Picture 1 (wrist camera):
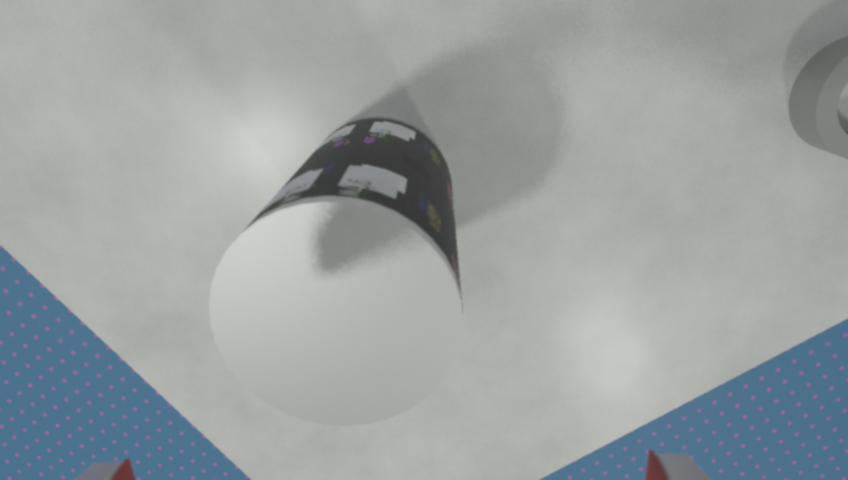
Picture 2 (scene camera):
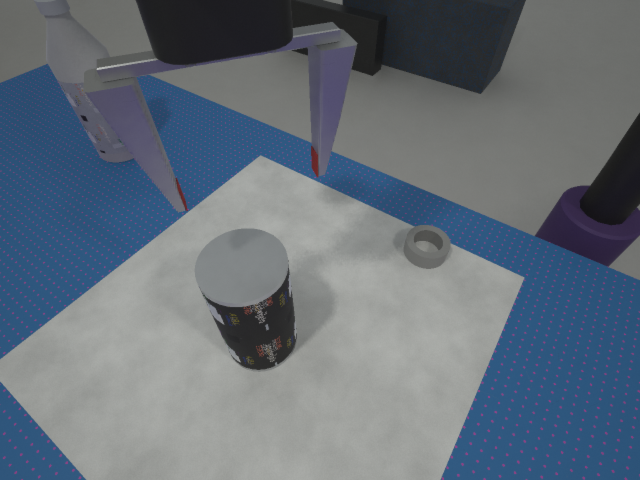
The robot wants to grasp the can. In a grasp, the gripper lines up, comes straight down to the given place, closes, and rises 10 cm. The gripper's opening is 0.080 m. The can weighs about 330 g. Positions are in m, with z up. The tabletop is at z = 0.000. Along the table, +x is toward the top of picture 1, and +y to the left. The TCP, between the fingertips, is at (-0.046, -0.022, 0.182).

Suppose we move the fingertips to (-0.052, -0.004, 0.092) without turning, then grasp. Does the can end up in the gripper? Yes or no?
Yes

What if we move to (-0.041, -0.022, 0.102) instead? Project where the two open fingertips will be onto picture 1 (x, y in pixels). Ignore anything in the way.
(270, 257) and (551, 249)

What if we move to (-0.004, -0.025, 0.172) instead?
(132, 213) and (677, 196)

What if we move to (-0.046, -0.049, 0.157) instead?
(330, 389) and (739, 381)

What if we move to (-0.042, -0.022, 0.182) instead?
(131, 464) and (646, 457)

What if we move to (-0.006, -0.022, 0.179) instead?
(93, 247) and (681, 229)
